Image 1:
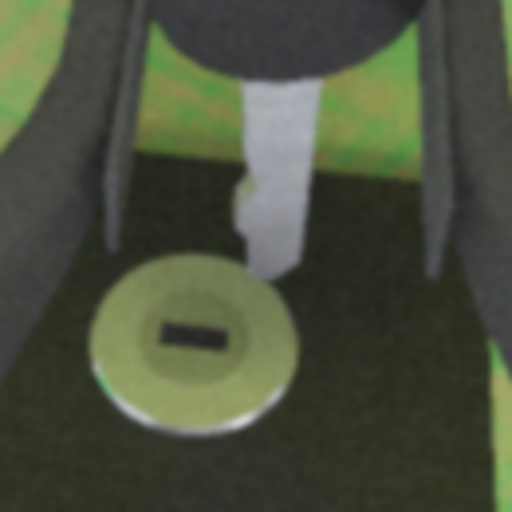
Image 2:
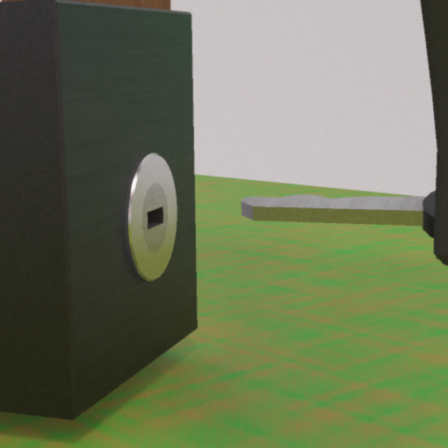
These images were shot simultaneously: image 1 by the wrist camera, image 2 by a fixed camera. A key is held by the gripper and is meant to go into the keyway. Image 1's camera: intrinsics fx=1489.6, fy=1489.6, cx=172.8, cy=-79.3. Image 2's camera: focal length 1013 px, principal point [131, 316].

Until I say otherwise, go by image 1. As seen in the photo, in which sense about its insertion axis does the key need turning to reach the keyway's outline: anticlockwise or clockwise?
clockwise
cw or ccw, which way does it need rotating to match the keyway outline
cw
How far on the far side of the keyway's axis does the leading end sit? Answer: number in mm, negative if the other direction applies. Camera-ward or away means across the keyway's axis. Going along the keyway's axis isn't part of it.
-4
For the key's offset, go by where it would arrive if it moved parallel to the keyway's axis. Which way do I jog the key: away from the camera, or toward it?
away
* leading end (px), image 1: [260, 269]
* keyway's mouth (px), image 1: [193, 337]
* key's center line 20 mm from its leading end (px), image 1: [271, 151]
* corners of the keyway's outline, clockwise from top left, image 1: [161, 321], [229, 329], [226, 353], [157, 345]
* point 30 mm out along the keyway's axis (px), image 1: [199, 180]
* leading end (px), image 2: [243, 206]
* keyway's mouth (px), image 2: [155, 217]
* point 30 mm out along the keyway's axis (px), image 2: [303, 222]
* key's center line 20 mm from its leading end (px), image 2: [352, 208]
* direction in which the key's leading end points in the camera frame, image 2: [-0.92, -0.07, 0.39]
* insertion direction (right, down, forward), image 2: [-0.92, -0.06, 0.39]
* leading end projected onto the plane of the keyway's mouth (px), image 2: [140, 203]
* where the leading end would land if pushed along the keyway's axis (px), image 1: [252, 371]
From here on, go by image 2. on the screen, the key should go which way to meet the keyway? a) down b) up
a
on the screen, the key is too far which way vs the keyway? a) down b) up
b
